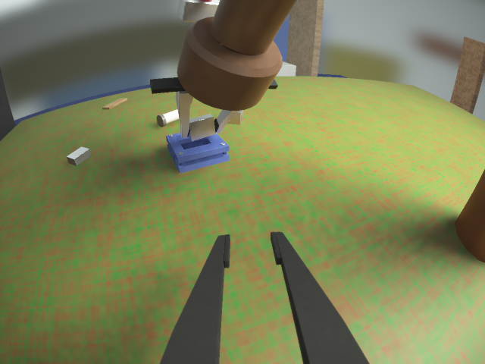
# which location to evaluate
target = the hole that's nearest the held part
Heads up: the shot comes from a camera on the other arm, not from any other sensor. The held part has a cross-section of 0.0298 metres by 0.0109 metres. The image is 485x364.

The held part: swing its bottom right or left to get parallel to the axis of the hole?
left
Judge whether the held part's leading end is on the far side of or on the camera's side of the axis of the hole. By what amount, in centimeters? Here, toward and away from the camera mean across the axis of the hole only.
Can't tell exactly from this view: somewhere between 0.00 cm and 1.20 cm to the far side. A closer look or another angle would help.
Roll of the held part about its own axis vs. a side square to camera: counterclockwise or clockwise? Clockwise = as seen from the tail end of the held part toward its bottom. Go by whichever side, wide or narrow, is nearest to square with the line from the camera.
counterclockwise
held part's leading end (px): (202, 136)
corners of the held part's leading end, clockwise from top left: (188, 137), (212, 131), (215, 134), (191, 141)
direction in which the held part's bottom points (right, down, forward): [0.05, 0.78, 0.62]
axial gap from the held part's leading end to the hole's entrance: 0.79 cm
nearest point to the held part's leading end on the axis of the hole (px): (195, 137)
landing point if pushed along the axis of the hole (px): (202, 142)
